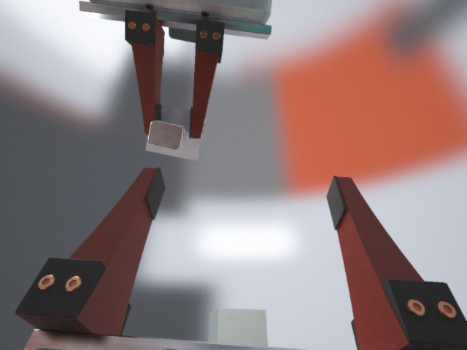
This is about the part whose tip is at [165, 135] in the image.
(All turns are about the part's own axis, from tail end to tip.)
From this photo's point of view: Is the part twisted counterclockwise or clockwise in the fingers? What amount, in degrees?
8° clockwise
